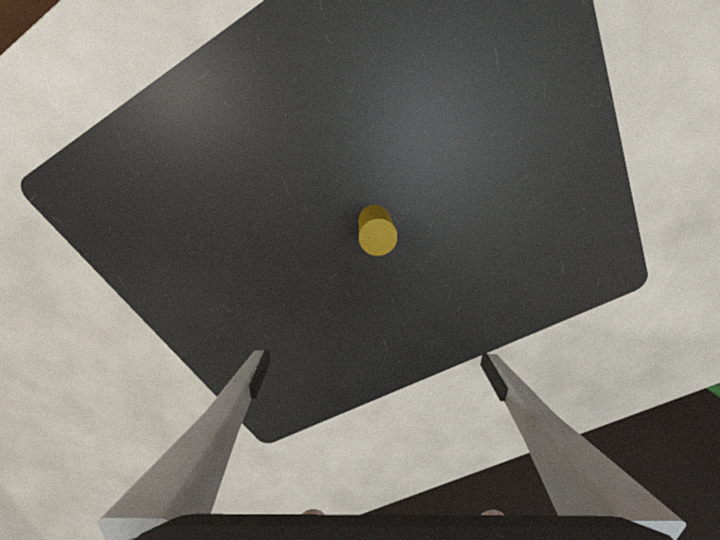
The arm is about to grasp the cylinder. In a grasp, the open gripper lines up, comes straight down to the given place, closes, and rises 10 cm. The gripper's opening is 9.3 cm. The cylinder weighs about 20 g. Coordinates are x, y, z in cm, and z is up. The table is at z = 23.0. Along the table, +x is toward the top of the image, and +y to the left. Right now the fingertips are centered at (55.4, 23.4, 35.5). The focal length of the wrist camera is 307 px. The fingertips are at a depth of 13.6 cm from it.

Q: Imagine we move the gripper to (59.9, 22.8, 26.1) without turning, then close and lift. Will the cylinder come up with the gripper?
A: No.
